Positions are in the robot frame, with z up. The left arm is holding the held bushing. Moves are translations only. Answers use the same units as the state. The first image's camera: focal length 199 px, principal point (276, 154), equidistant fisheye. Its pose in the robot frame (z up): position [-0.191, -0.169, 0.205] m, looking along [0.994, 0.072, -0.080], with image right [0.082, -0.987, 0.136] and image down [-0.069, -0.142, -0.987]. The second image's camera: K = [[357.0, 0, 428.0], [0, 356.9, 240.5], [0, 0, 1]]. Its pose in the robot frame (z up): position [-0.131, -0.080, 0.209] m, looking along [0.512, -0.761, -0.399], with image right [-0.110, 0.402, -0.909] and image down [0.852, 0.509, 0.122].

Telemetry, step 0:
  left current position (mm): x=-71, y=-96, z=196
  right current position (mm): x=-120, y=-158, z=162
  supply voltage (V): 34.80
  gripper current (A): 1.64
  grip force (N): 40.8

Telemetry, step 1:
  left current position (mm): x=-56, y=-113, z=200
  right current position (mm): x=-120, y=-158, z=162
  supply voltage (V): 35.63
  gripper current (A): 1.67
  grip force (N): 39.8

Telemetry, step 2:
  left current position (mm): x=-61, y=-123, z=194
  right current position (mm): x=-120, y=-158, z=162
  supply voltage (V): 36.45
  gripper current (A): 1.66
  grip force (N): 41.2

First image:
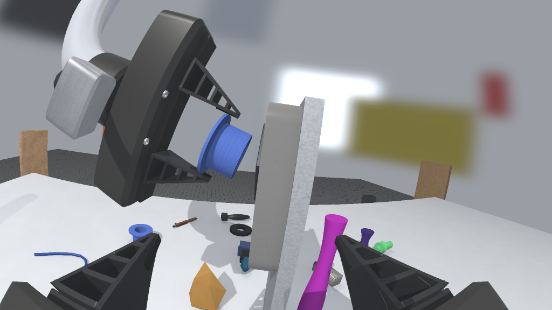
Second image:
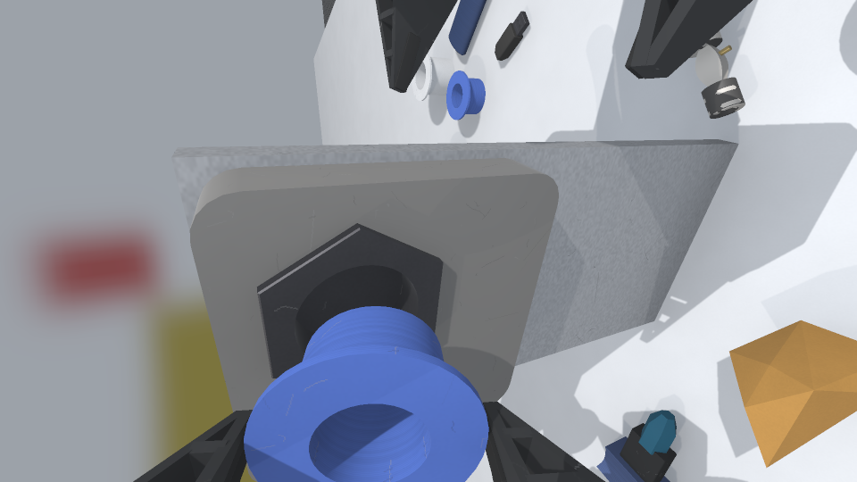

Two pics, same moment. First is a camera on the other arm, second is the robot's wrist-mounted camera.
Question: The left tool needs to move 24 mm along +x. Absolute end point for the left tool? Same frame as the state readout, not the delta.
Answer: x=-37, y=-123, z=194

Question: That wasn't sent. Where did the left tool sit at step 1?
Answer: x=-56, y=-113, z=200
